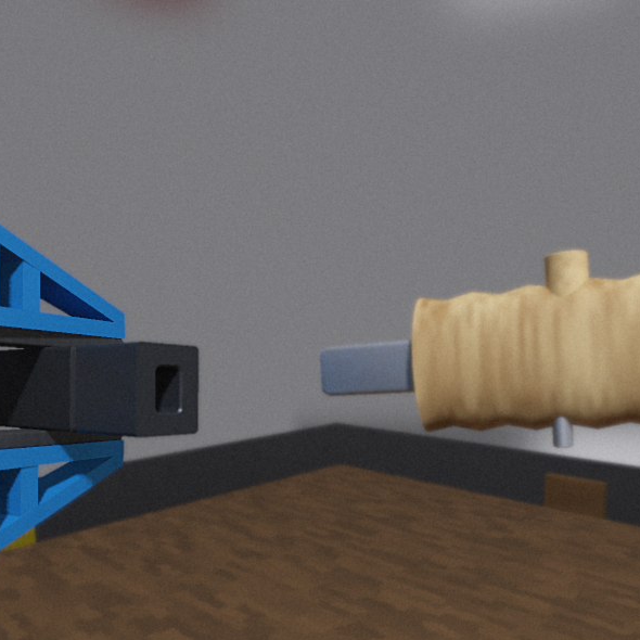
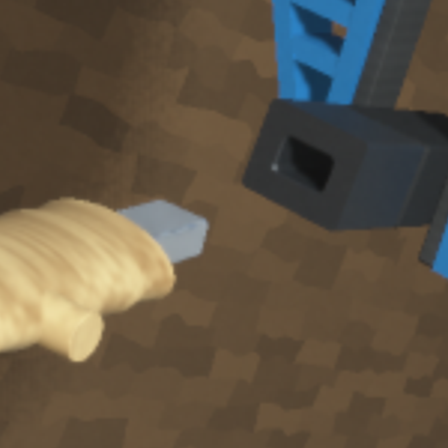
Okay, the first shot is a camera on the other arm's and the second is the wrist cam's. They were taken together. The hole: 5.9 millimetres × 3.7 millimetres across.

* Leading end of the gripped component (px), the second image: (183, 225)
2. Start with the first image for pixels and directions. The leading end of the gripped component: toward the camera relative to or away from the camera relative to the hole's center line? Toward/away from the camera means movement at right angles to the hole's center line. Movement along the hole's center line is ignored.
Away
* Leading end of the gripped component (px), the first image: (326, 372)
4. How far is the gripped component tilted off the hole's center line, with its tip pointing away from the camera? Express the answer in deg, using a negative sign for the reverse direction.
-8
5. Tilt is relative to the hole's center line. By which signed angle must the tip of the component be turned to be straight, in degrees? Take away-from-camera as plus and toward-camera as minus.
+8°
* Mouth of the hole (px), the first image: (169, 389)
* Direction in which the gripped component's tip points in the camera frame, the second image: [0.45, -0.25, 0.86]
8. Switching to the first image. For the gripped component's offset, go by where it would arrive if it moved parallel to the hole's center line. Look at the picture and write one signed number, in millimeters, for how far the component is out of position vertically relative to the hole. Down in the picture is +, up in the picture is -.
-2.1 mm
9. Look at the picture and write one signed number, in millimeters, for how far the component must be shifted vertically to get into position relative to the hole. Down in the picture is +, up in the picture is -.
+2.1 mm
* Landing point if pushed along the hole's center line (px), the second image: (303, 220)
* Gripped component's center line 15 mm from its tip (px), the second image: (79, 257)
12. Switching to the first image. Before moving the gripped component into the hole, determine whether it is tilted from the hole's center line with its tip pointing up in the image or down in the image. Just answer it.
Down
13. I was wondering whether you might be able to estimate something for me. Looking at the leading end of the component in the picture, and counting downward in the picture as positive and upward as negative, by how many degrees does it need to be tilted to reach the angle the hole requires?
-3°
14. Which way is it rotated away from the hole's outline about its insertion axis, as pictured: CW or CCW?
CCW
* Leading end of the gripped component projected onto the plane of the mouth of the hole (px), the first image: (200, 373)
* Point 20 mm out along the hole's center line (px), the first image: (289, 390)
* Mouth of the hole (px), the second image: (303, 164)
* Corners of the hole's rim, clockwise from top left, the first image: (157, 366), (181, 367), (180, 412), (156, 413)
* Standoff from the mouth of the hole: 21.3 mm
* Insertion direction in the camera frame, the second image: [0.45, -0.11, 0.89]
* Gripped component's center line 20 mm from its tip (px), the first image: (500, 360)
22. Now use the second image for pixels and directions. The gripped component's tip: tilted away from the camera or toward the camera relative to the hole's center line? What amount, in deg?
0°
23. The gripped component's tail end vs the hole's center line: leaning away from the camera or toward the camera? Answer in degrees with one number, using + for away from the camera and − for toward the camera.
0
